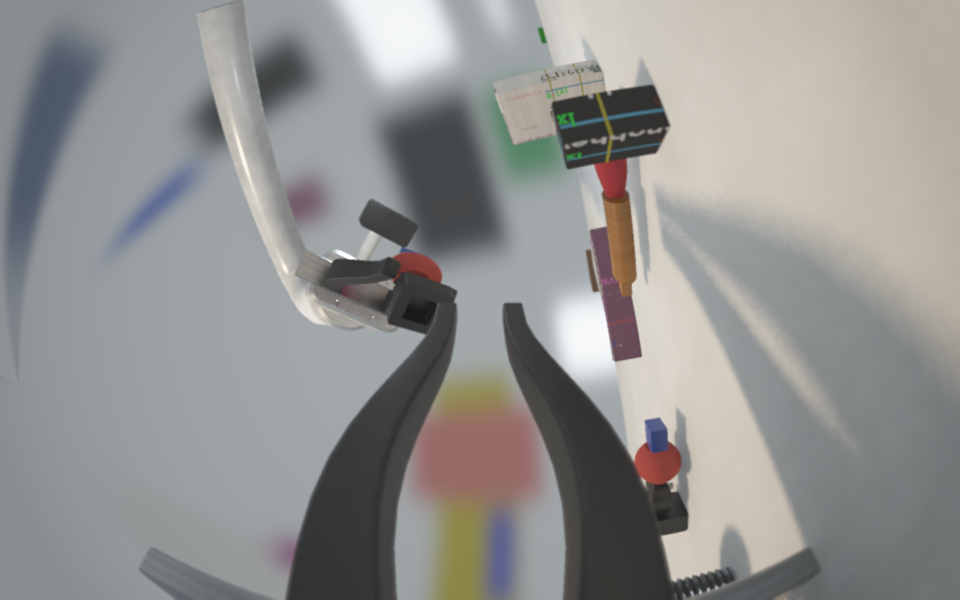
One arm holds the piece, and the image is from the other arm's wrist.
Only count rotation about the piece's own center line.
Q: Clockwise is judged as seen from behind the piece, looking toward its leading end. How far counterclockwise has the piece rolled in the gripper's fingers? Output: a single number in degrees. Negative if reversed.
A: -8

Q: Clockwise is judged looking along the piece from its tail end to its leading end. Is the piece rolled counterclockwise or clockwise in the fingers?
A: Clockwise
